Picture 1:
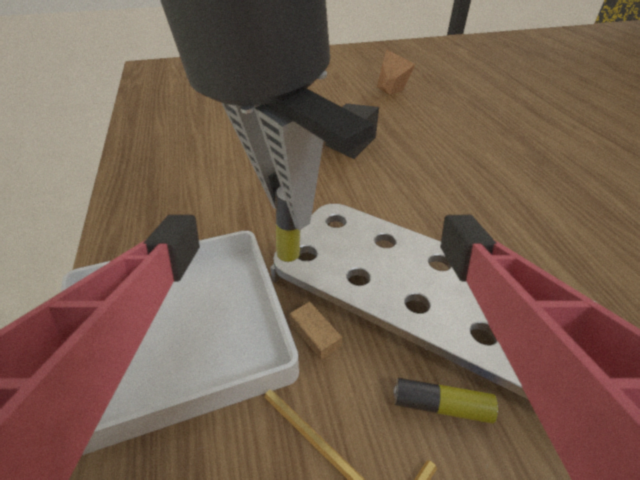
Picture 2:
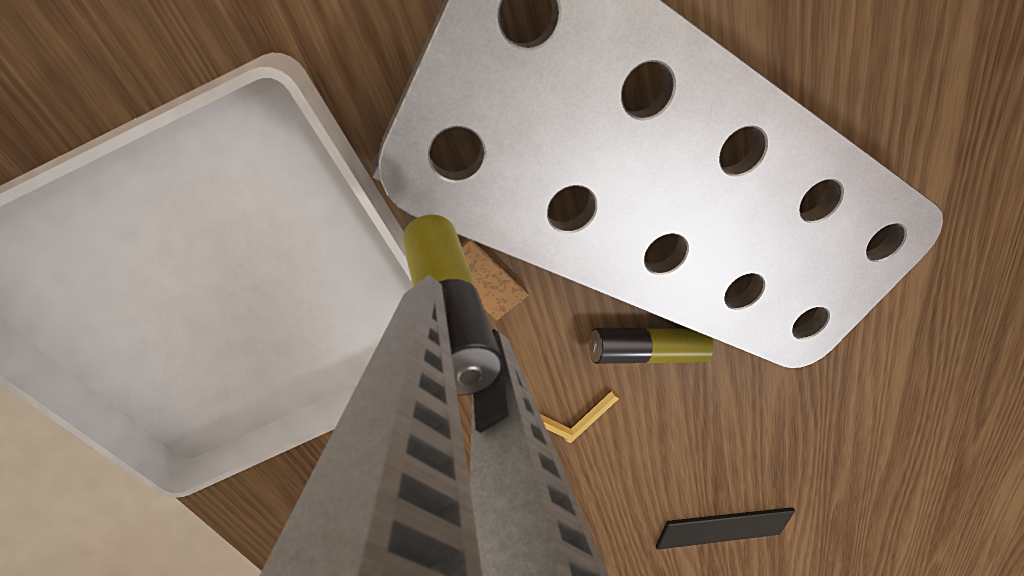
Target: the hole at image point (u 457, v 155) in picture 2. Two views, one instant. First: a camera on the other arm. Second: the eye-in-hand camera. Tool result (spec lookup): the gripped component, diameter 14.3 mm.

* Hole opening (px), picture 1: [306, 253]
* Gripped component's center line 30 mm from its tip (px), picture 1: [288, 219]
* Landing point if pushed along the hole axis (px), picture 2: [425, 212]

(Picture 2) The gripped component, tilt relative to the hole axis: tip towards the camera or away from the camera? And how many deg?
Towards, 6°

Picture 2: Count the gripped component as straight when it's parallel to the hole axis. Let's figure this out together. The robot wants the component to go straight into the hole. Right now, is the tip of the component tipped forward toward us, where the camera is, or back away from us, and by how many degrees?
Forward toward us, 6 degrees.
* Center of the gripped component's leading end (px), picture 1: [288, 253]
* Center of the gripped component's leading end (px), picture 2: [429, 237]
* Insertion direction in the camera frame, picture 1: [-0.01, 0.73, 0.68]
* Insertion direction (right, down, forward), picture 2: [-0.20, -0.54, 0.82]

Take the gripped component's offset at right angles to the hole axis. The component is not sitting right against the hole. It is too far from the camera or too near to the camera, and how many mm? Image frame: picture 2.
Too far from the camera, by 15 mm.
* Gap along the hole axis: 15 mm
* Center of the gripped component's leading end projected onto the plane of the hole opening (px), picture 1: [289, 270]
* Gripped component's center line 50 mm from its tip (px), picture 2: [468, 372]

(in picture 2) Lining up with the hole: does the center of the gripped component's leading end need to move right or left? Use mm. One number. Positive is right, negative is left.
13

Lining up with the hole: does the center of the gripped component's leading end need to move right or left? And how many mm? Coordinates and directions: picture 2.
Right, 13 mm
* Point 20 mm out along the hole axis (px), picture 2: [467, 182]
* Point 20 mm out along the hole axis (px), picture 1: [306, 230]

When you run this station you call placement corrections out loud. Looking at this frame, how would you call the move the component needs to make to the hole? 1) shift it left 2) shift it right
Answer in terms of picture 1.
2
